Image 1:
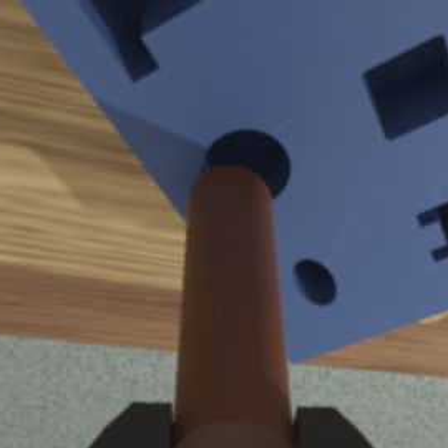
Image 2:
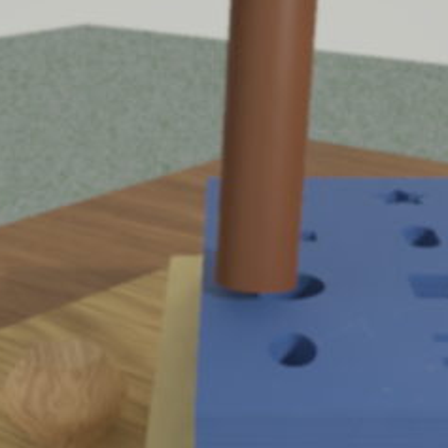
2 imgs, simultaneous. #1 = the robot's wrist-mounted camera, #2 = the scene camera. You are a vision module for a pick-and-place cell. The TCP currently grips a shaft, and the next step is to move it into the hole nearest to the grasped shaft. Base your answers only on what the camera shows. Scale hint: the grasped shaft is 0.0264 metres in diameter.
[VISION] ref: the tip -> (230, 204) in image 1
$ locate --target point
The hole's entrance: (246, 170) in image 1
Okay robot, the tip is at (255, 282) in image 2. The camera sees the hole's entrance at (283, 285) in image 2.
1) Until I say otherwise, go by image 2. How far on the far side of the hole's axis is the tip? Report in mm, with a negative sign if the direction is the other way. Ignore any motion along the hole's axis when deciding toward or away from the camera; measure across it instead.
-6.7

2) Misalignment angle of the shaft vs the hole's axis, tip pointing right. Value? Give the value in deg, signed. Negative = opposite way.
-3

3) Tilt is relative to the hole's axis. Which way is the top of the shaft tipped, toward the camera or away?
away

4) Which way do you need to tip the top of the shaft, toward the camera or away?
toward

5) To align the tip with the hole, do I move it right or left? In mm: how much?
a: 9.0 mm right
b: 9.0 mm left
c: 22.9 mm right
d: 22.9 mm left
a

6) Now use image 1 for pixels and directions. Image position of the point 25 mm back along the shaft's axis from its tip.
(230, 250)

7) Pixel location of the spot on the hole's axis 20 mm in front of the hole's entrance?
(248, 211)

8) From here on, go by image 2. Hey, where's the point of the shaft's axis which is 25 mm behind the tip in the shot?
(260, 205)

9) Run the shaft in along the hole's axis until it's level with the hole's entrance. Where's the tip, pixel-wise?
(255, 292)

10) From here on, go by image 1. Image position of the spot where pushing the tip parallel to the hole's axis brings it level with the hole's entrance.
(230, 198)

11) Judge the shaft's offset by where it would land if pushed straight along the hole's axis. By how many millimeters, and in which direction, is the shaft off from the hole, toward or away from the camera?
9.9 mm away from the camera

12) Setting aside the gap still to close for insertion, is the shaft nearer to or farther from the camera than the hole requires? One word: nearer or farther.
farther
